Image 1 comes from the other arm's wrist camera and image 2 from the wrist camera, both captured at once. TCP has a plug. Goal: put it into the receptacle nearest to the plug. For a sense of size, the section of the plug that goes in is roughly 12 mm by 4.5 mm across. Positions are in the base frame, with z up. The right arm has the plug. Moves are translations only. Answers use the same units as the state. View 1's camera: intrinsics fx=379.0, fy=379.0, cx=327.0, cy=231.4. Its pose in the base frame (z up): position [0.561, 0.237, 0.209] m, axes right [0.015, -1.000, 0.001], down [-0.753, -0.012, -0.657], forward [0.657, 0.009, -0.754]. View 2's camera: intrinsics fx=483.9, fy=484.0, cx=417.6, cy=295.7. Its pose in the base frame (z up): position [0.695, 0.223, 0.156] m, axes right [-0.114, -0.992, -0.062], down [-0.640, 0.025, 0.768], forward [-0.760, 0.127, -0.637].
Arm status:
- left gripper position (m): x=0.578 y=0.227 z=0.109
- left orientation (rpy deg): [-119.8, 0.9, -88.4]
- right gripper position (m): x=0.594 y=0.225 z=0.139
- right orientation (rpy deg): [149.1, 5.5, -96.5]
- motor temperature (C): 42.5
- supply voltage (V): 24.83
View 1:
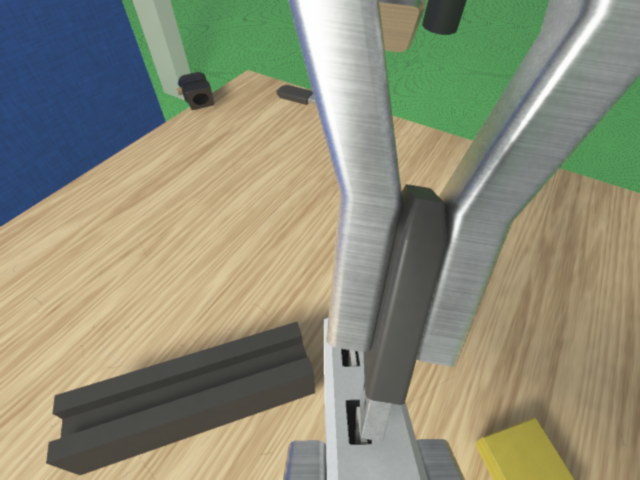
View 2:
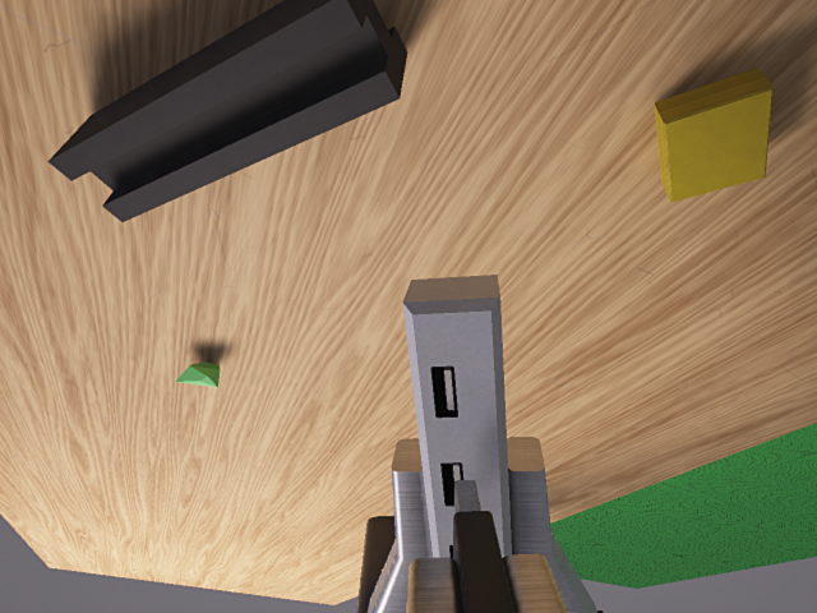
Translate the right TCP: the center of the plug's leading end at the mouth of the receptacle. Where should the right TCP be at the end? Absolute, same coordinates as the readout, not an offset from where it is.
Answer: x=0.594 y=0.227 z=0.136
